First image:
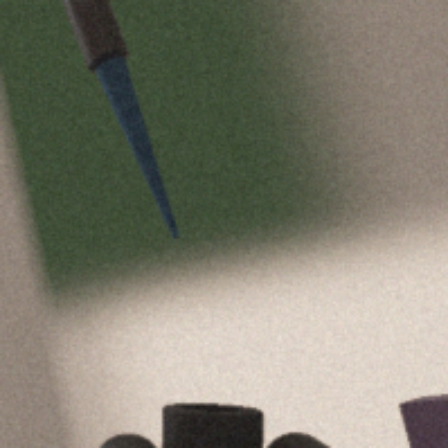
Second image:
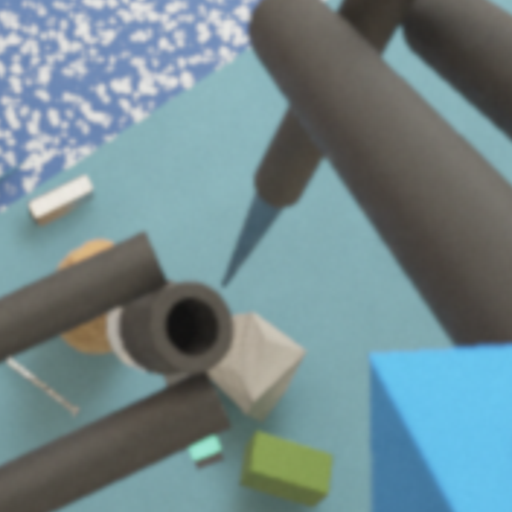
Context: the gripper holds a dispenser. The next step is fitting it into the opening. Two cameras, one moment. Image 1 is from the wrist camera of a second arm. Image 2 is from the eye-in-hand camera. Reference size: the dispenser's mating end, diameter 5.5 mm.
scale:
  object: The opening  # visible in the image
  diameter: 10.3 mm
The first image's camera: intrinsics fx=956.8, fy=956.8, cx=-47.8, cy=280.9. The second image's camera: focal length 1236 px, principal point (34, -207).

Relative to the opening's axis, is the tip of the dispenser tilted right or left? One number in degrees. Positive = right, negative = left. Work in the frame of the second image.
-7
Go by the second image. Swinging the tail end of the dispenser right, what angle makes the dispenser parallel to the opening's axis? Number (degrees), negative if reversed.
-7
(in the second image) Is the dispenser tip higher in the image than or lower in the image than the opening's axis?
higher
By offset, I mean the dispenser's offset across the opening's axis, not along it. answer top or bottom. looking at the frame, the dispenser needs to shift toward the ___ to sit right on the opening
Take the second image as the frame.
bottom
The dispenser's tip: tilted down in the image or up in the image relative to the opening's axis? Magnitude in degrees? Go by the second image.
down, 22°
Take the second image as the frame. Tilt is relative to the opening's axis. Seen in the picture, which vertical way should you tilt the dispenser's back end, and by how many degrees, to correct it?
Down, 22°
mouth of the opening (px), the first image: (212, 408)
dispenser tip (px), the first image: (176, 237)
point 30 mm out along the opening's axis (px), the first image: (214, 222)
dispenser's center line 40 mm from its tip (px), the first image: (97, 33)
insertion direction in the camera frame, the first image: [-0.02, 1.00, -0.01]
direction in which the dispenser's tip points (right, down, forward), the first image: [0.29, 0.92, -0.26]
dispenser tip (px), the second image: (224, 284)
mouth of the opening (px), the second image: (192, 326)
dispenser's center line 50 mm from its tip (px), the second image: (307, 129)
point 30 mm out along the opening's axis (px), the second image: (215, 326)
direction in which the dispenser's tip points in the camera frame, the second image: [-0.13, 0.71, 0.69]
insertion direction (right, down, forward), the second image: [-0.01, 0.40, 0.92]
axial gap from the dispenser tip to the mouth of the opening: 27.8 mm
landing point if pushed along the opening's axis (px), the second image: (201, 289)
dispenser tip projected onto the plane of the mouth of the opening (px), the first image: (174, 404)
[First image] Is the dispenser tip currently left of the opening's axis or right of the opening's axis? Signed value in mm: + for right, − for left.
-6.1
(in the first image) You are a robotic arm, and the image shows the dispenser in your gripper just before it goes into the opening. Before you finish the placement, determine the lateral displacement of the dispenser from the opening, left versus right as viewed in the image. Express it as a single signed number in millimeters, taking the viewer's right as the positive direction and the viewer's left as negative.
-6.1 mm
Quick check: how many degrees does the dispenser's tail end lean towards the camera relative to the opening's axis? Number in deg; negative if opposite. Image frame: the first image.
-10
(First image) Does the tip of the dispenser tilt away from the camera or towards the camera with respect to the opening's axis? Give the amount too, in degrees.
towards, 10°
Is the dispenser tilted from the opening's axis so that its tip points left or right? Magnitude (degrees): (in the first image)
right, 21°
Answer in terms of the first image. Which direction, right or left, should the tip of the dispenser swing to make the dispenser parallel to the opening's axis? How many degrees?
left, 21°
